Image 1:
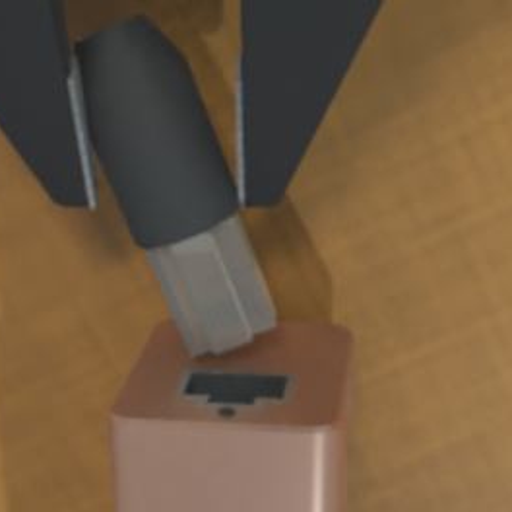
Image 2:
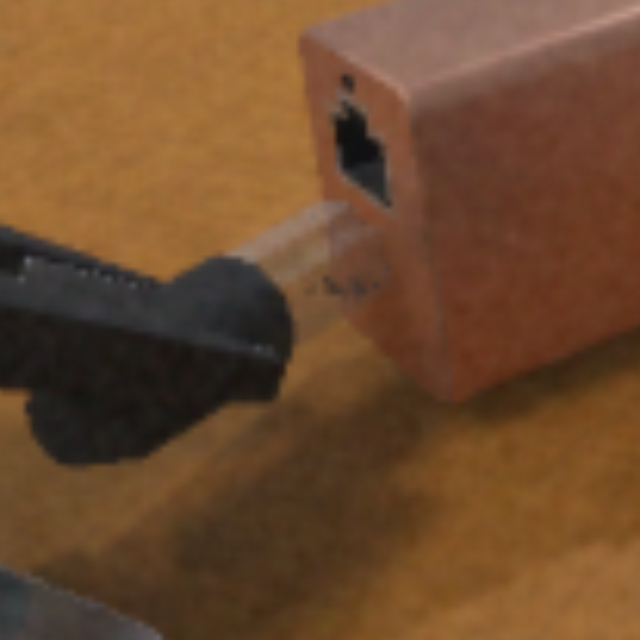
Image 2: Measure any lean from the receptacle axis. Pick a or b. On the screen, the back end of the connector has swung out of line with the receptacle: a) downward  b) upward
a

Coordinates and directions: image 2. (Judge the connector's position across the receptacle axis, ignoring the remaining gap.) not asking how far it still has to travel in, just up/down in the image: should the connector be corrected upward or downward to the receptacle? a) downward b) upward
b

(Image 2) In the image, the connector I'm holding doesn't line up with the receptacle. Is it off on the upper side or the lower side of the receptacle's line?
lower

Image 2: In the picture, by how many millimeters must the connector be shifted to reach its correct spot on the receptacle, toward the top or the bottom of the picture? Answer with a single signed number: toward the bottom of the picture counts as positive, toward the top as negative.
-8.6 mm

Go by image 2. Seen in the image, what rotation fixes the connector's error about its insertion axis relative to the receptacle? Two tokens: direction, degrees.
clockwise 6

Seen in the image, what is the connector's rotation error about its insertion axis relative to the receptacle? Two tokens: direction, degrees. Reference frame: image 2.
anticlockwise 6

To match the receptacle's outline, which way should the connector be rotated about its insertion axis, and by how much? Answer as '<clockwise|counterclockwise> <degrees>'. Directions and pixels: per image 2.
clockwise 6

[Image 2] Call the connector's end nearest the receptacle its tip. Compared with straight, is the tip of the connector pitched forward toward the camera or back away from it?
The tip is pitched back away from the camera.

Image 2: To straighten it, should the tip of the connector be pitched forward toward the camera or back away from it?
The tip should be pitched forward toward the camera.

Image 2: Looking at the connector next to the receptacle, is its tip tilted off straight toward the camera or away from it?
Its tip is tilted off away from the camera.

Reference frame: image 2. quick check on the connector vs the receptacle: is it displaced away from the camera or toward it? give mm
away from the camera, 2.8 mm
